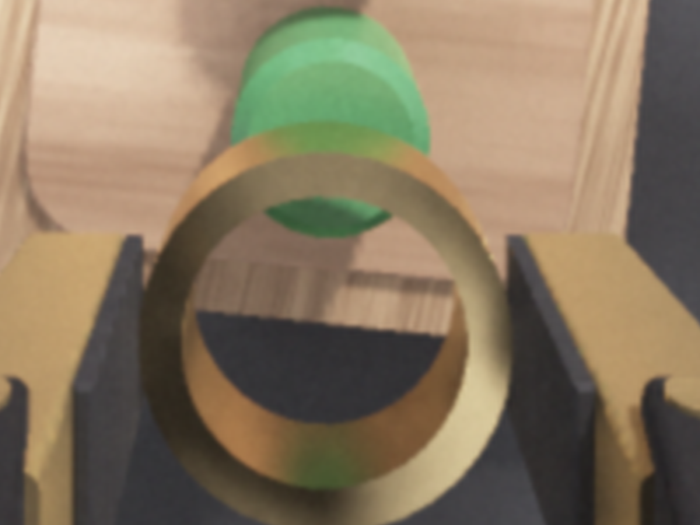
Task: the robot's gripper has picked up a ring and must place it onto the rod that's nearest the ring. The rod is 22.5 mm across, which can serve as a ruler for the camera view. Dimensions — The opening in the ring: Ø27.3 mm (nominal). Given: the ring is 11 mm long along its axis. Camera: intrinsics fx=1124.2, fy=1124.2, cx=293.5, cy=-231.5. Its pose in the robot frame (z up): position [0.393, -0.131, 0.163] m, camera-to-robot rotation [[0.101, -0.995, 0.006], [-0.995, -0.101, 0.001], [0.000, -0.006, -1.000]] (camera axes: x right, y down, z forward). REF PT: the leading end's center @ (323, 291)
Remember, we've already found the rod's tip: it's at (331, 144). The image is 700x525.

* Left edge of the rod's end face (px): (248, 150)
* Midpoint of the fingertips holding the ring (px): (323, 318)
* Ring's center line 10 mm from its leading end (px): (324, 336)
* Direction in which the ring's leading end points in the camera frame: [0.01, 0.03, 1.00]
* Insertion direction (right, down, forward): [0.00, 0.01, 1.00]
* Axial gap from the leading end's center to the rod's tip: 7 mm
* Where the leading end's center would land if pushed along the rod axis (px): (321, 263)
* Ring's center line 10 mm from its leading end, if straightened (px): (326, 339)

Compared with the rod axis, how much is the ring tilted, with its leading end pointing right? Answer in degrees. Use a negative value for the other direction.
+1

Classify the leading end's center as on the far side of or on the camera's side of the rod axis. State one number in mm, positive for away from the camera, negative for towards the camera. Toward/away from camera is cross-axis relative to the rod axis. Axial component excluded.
+13

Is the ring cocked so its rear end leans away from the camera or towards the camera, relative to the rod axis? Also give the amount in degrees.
2° towards

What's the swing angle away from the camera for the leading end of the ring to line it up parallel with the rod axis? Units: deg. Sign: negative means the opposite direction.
-2

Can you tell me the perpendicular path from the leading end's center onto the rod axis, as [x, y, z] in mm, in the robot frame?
[13.2, 0.2, 0.0]

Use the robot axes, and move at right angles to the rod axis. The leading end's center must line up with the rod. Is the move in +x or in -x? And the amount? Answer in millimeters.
13 mm +x

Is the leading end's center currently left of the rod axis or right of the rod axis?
Left

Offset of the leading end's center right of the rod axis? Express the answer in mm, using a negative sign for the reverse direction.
-2
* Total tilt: 2°
